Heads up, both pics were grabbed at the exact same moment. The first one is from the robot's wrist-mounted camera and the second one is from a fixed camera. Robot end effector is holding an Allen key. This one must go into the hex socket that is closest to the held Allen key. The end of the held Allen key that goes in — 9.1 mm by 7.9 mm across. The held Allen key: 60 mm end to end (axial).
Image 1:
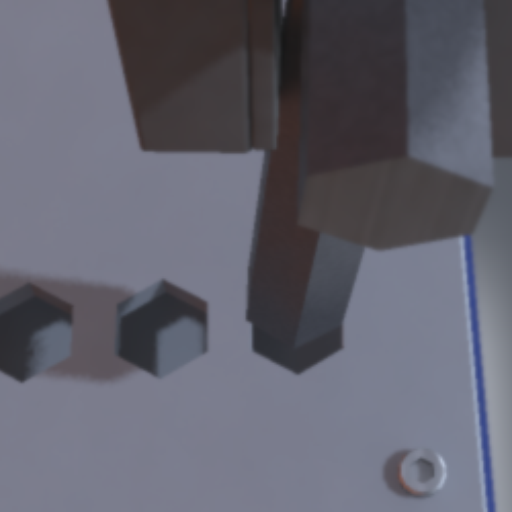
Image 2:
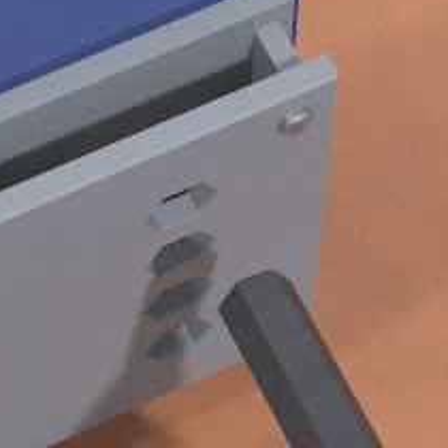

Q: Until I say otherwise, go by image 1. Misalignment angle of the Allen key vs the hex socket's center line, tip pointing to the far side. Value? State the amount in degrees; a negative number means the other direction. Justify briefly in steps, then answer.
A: Tip at (294, 299)
30 mm back along its center line: (333, 117)
If it were straight, that would be at (289, 126)
The difference has a component of 8.8 px to the far side
At about 13.44 px/mm, that's 8.8 / 13.44 = 0.7 mm
Its back end leans asin(0.7 / 30) = 1° that way, so its tip points to the near side
Answer: -1
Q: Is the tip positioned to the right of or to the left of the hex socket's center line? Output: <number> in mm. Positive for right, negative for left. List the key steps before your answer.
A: Tip at (294, 299), hex socket at (296, 324)
Gap along the axis ≈ 12.6 mm
Pushed straight in, it lands at (295, 351)
Its miss has a component of 2.0 px left
Scale that way ≈ 11.0 px/mm
Offset = 2.0 / 11.0 = 0.2 mm
Answer: -0.2
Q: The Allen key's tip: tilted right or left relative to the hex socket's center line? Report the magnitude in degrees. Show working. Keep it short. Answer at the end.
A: Tip at (294, 299)
30 mm back along its center line: (333, 117)
If it were straight, that would be at (289, 126)
The difference has a component of 43.7 px right
At about 15.33 px/mm, that's 43.7 / 15.33 = 2.9 mm
Its back end leans asin(2.9 / 30) = 6° that way, so its tip points left
Answer: 6° left
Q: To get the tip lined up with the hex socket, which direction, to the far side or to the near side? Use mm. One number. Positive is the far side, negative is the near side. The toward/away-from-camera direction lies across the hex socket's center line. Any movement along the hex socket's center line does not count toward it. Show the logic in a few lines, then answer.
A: Image 1: tip at (294, 299), hex socket at (296, 324)
Image 2: tip at (252, 291), hex socket at (181, 207)
Let g be the gap along the axis, d the offset away from image 1's camera, and s the offset to the right in image 1
s ≈ -0.2 mm
In image 1 it looks 2.0 mm out along the axis: 0.36 g + 0.93 d = 2.0
In image 2 it looks 11.9 mm out along the axis: 0.92 g - 0.09 d - 0.38 s = 11.9
Solving: g = 12.6 mm, d = -2.7 mm
Answer: 2.7
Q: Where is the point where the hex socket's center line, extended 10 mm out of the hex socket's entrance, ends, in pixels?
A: (295, 282)
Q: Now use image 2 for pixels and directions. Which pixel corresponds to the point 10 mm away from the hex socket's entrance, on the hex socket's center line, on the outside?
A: (221, 280)
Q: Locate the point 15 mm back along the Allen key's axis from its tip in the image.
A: (312, 401)
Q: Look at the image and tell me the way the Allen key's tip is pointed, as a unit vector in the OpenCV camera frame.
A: [-0.38, -0.67, 0.64]
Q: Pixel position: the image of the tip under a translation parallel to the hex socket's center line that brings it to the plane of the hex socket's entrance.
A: (202, 199)
